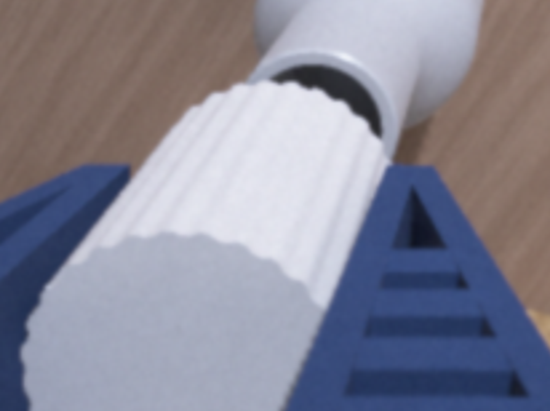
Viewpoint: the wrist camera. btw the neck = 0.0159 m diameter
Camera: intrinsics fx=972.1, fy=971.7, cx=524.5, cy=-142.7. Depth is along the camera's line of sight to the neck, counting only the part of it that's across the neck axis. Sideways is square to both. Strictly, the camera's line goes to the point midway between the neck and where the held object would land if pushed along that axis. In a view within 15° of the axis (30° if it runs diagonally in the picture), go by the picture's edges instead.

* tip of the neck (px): (315, 127)
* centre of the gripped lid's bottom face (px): (276, 195)
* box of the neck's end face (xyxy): [233, 49, 396, 203]
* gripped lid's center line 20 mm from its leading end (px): (196, 357)
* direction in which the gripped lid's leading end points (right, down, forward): [0.01, -0.19, 0.98]
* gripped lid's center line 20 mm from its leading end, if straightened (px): (196, 351)
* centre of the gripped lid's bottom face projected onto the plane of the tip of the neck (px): (305, 138)
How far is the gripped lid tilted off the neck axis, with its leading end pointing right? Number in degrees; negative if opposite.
0
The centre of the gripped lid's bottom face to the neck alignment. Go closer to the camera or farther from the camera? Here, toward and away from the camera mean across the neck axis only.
closer
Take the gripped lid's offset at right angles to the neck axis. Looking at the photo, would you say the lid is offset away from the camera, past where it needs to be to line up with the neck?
Yes
